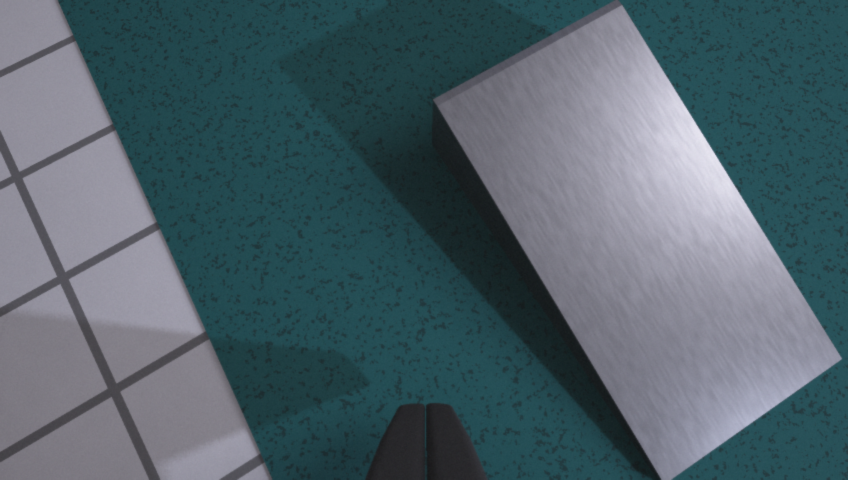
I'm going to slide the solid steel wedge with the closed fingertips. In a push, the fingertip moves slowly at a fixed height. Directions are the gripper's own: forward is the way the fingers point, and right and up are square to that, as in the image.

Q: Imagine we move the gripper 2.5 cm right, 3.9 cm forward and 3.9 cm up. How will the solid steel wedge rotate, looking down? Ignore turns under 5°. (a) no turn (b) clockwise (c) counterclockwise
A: b

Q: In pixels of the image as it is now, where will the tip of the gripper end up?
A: (526, 174)

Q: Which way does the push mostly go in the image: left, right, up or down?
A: up

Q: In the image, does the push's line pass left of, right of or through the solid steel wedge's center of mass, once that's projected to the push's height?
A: Left of it

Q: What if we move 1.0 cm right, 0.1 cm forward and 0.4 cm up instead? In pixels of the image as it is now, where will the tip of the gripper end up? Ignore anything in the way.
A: (472, 392)
